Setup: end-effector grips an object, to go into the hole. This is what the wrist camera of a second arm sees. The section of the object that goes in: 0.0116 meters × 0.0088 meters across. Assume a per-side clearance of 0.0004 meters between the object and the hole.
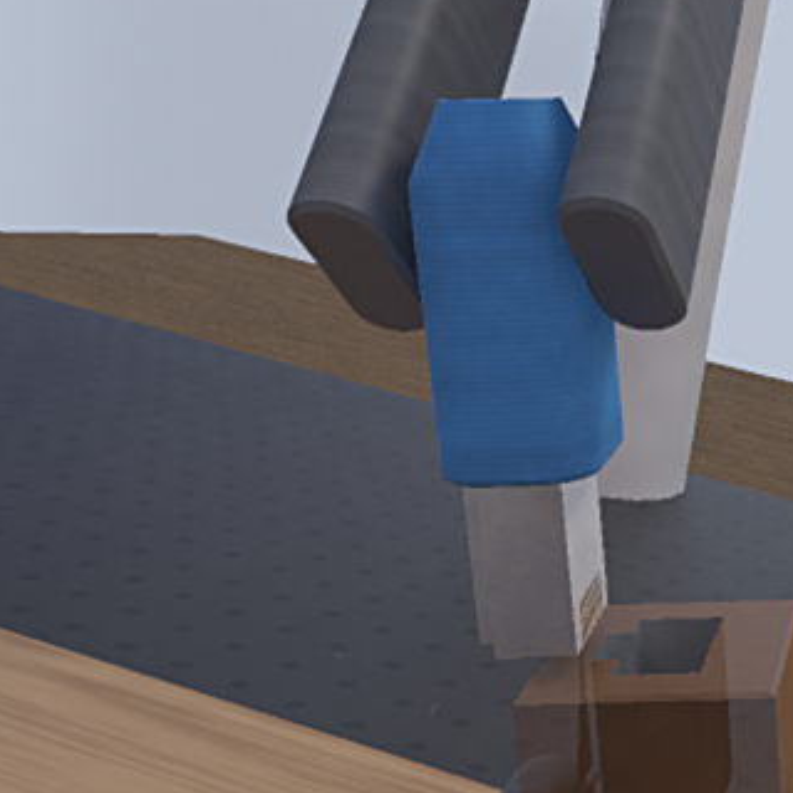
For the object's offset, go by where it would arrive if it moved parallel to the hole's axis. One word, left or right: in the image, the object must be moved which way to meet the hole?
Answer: right
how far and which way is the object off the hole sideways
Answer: 9.3 mm left
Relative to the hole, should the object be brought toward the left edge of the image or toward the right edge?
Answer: It should be brought toward the right edge.
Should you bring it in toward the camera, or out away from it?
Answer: In toward the camera
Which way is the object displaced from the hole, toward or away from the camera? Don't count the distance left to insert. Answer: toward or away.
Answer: away
